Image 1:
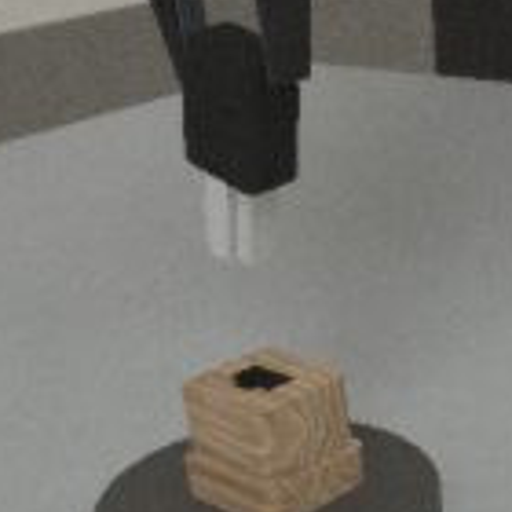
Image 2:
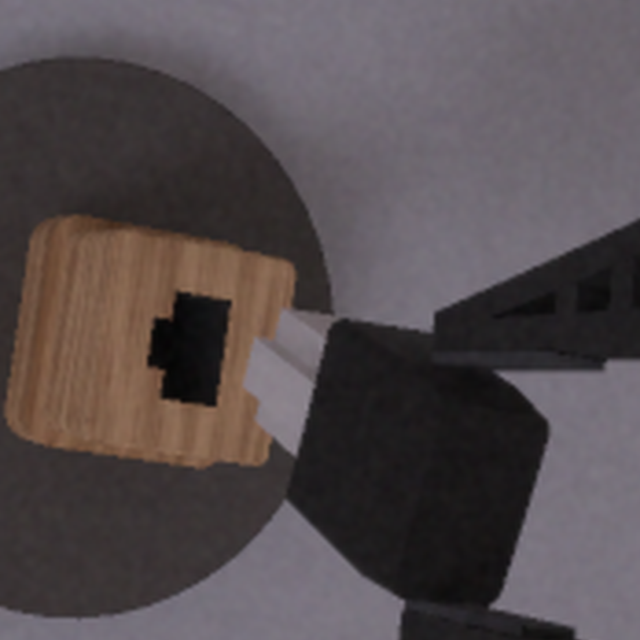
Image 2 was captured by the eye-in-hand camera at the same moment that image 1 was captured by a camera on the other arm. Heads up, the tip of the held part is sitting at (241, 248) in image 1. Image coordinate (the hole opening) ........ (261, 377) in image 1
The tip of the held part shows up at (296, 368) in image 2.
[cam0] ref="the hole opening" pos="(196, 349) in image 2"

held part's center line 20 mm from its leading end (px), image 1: (240, 143)
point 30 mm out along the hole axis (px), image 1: (238, 224)
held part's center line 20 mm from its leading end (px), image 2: (384, 436)
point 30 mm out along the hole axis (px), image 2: (323, 364)
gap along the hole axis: 26.0 mm
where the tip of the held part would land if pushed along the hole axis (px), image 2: (189, 354)
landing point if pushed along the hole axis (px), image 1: (261, 379)

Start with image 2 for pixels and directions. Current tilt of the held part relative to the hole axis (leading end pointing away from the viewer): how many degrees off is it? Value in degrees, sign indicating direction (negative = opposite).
2

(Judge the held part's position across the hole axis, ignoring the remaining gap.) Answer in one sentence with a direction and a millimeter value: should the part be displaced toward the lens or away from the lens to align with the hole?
It should be displaced 0.7 mm away from the lens.

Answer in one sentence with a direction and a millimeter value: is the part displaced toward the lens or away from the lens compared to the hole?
It is displaced 0.7 mm toward the lens.

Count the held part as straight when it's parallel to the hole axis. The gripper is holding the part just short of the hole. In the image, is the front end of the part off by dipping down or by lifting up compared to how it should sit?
up

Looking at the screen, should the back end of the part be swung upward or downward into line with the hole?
upward

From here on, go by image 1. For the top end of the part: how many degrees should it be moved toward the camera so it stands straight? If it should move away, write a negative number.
-13°

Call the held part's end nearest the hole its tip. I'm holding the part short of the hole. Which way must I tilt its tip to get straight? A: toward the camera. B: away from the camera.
A
